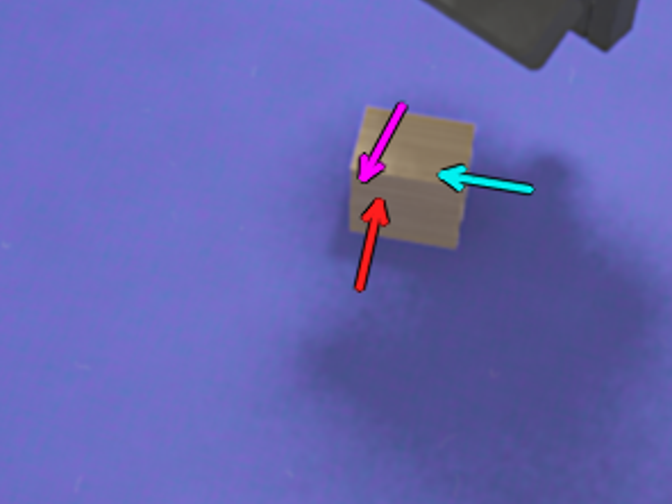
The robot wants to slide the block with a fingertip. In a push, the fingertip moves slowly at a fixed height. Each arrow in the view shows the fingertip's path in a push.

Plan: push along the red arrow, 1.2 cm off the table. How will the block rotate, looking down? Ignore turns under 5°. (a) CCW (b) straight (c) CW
c
